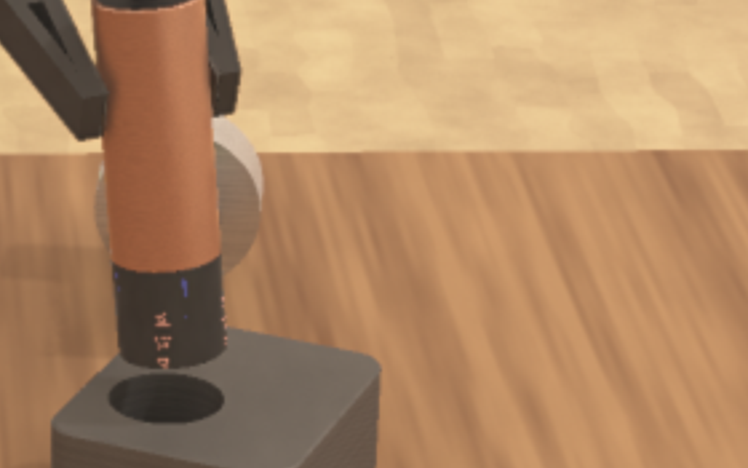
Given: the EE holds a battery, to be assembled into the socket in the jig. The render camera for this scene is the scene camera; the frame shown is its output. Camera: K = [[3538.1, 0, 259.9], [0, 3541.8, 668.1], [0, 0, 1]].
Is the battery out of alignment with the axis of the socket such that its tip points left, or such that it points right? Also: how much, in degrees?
5 degrees right
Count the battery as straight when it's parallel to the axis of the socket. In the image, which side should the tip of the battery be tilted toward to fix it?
Left
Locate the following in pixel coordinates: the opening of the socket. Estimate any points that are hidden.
(166, 398)
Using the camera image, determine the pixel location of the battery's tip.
(172, 349)
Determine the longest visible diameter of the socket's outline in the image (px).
117
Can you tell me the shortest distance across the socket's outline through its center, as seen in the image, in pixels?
51
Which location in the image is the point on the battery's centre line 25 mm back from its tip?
(163, 226)
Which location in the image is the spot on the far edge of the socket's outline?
(166, 373)
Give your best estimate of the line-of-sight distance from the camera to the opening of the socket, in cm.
68.9 cm
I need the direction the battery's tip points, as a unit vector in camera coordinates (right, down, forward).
[0.06, 0.89, 0.45]
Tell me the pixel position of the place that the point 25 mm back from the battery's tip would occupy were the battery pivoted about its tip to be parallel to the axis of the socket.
(175, 229)
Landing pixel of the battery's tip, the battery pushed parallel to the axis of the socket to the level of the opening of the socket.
(171, 401)
